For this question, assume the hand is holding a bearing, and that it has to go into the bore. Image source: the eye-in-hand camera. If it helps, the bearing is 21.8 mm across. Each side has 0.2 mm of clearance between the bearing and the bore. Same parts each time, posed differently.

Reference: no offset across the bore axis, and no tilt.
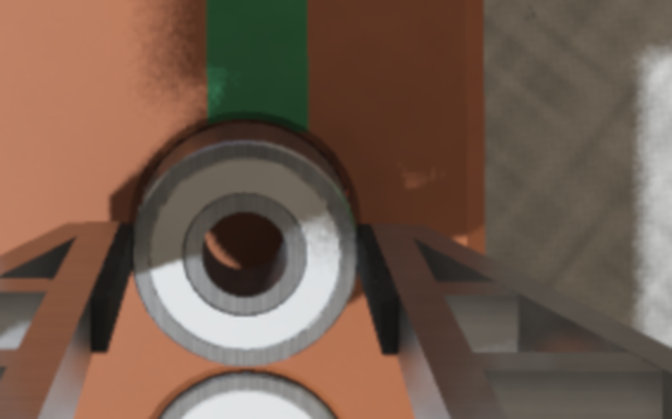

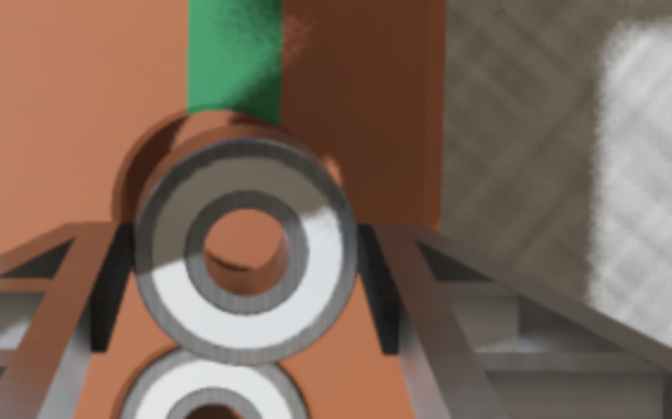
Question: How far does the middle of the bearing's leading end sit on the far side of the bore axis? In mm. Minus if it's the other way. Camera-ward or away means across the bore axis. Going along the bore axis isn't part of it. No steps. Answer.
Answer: -1.3

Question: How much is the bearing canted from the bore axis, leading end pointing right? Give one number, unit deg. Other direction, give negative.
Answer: -3.5

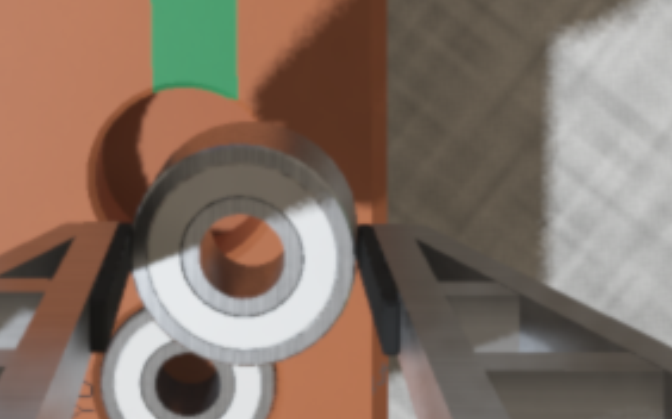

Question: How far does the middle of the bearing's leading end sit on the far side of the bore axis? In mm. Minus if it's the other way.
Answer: -3.2

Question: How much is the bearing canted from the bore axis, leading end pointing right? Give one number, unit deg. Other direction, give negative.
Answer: 5.5

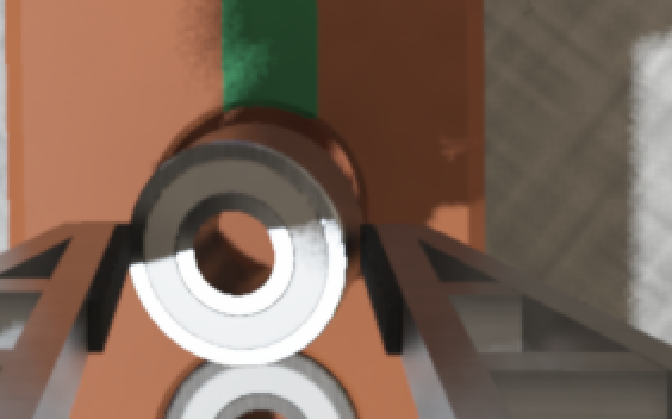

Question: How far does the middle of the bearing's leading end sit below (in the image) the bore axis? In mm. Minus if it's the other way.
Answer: -0.1

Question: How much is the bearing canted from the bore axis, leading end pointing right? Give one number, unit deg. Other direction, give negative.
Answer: 14.7

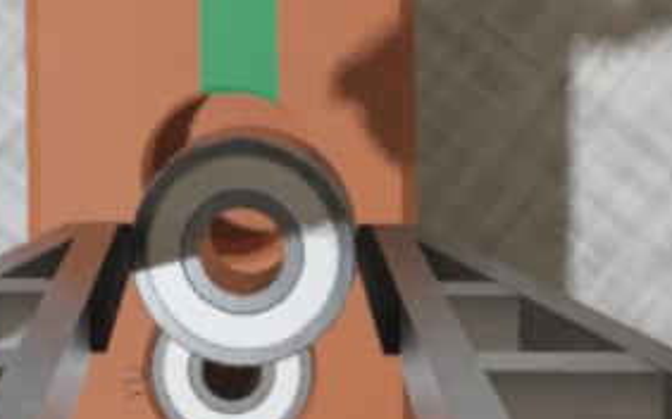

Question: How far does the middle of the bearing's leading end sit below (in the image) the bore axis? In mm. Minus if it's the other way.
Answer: -2.7

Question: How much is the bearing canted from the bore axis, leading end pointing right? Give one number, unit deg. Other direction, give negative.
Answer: 3.2

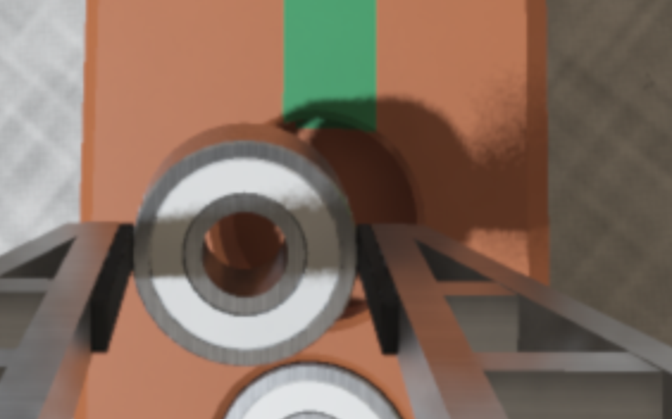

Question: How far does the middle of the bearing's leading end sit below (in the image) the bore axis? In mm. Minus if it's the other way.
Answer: -0.1

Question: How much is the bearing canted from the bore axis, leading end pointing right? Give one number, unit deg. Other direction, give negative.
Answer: -10.5

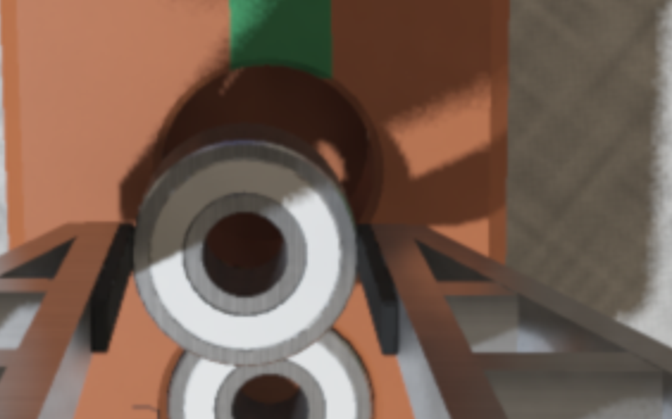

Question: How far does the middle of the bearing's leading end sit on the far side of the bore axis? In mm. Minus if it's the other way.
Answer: 5.4

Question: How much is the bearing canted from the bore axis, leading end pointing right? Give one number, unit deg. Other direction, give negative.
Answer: -0.6

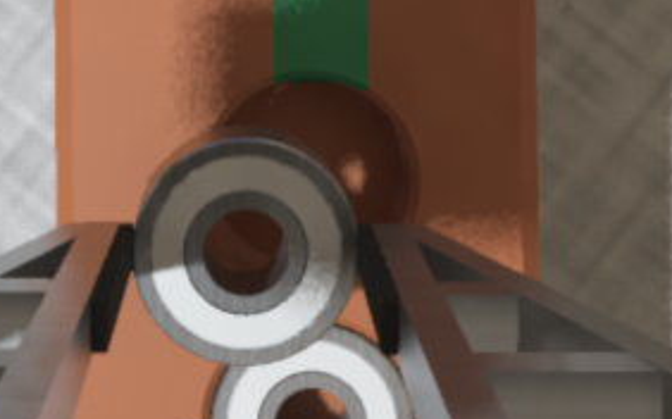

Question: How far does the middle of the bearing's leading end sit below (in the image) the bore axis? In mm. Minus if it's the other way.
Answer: 3.8

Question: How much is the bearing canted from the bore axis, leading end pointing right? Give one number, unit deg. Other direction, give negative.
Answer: -2.0
